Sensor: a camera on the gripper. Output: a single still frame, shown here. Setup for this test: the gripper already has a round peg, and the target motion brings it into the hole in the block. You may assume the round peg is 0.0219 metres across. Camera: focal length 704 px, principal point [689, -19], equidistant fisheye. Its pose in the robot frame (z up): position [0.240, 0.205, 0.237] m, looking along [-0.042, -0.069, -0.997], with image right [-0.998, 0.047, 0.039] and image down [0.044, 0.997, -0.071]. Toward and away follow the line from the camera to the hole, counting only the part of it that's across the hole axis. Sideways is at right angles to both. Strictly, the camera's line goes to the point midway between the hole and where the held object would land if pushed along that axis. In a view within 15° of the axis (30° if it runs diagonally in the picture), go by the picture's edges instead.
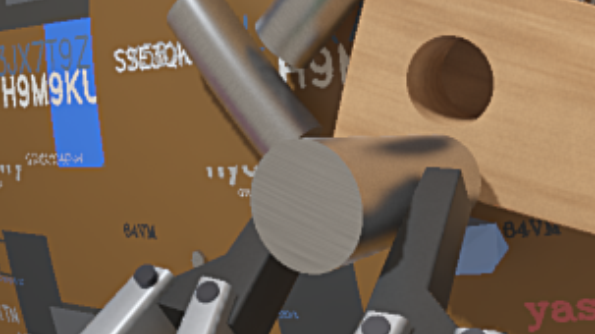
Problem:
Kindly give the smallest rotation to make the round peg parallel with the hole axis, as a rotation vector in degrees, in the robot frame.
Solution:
[-7, -3, 0]

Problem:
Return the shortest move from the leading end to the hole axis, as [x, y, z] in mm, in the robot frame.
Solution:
[-2.5, -22.9, 0.0]

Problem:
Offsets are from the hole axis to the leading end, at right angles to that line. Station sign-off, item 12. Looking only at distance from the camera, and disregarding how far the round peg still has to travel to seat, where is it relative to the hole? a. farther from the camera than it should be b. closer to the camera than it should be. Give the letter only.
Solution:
a

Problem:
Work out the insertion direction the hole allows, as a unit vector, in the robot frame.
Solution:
[0.00, 0.00, -1.00]

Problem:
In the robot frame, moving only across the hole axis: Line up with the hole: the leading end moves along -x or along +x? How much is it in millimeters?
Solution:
-x, 2.5 mm

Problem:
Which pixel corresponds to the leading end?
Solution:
[437, 179]

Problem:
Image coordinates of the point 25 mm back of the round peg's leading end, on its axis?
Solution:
[394, 188]

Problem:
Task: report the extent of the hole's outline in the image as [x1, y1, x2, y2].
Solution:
[406, 35, 493, 127]

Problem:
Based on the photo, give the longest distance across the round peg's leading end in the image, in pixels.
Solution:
92 px

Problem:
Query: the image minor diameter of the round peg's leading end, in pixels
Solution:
82 px

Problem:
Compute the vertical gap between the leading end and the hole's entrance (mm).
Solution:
6.7 mm

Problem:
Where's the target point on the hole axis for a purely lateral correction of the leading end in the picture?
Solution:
[441, 83]

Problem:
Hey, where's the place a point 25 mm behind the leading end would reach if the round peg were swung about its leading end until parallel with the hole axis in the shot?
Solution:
[401, 203]

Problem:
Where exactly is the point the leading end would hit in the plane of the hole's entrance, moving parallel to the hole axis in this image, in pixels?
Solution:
[445, 174]
